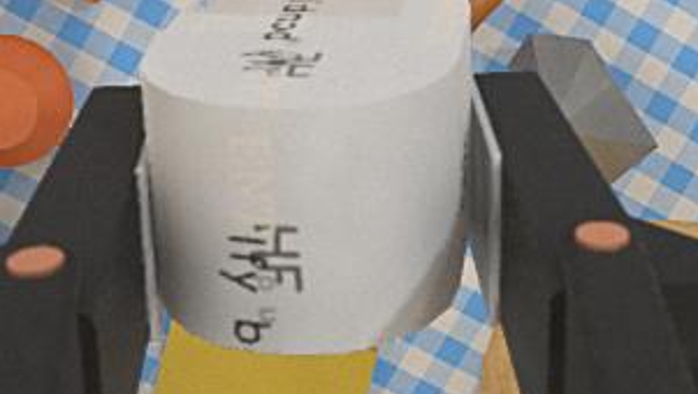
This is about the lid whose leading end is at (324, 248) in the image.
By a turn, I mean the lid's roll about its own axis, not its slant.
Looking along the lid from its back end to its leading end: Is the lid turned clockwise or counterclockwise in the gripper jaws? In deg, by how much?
clockwise, 11°
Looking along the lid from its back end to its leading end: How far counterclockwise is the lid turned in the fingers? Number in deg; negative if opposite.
-11
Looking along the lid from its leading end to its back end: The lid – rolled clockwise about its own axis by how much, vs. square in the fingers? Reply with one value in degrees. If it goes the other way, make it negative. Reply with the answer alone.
-11
